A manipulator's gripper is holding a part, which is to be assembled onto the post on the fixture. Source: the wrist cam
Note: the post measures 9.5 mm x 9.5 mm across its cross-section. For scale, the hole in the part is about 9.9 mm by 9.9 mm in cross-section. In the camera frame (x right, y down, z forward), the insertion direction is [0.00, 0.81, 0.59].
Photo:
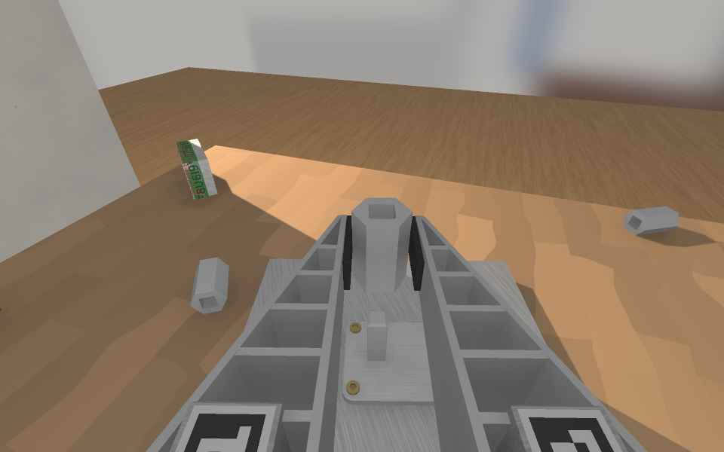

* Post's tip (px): [377, 317]
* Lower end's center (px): [379, 276]
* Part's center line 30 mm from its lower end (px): [381, 219]
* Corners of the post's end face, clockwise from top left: [369, 310], [385, 310], [386, 324], [369, 323]
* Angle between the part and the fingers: 90°
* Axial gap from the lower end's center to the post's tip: 0.0269 m
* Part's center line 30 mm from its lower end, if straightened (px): [381, 219]
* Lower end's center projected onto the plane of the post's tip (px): [377, 317]
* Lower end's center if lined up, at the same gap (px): [379, 276]
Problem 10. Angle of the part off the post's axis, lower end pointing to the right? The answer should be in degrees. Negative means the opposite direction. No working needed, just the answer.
0
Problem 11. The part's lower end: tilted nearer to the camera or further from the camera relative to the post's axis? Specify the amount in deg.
0°
